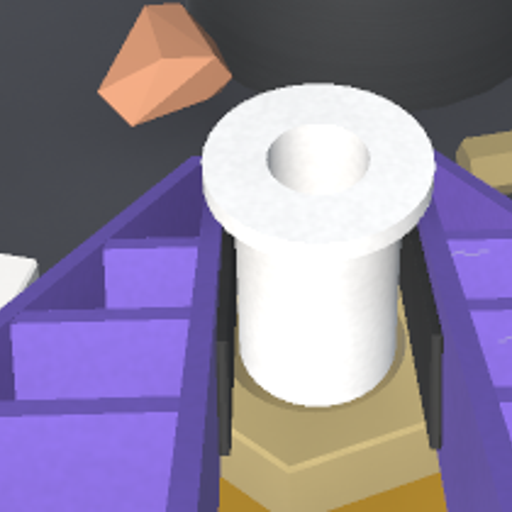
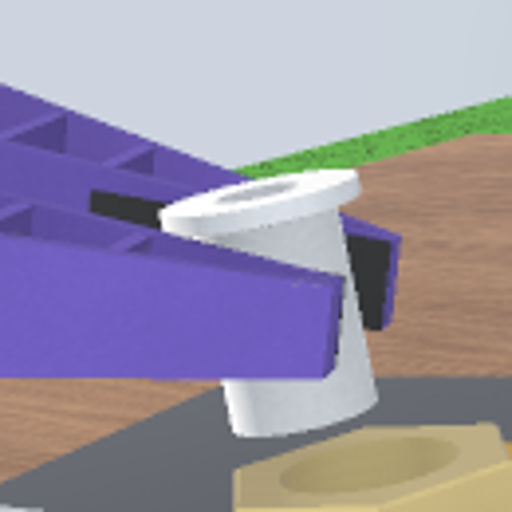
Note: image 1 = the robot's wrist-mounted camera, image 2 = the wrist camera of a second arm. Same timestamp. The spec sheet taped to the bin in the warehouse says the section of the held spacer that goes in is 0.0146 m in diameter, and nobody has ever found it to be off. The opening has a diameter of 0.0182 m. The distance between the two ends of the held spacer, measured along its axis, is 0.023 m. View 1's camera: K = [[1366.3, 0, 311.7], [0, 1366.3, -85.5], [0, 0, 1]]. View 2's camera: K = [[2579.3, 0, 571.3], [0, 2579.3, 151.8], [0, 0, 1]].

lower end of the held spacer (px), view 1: [317, 340]
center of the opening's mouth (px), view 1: [313, 338]
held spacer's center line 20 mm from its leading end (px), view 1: [318, 181]
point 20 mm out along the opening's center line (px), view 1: [314, 181]
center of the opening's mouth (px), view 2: [369, 464]
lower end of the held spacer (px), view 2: [305, 414]
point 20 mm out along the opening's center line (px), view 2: [337, 268]
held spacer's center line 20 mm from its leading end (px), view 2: [264, 218]
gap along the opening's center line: 5.7 mm
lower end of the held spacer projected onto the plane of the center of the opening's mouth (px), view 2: [314, 469]
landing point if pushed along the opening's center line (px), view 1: [317, 383]
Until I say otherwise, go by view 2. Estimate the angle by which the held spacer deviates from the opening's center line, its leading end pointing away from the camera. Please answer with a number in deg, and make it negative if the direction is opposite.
-1.1
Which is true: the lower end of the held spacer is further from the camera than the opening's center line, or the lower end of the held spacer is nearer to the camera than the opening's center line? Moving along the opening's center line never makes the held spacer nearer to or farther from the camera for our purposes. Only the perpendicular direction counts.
further
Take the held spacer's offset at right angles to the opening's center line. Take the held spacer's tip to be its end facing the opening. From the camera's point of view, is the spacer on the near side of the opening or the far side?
The far side.
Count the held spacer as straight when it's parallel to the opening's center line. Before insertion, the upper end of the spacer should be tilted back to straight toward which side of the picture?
Right
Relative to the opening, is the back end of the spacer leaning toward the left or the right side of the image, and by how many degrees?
Toward the left side, 2.3 degrees
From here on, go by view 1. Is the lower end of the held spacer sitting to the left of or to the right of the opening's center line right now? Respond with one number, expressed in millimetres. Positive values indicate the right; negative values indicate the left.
0.4
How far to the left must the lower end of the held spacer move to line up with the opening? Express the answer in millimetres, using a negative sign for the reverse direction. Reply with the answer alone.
0.4
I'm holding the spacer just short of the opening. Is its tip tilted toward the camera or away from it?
Away from the camera.
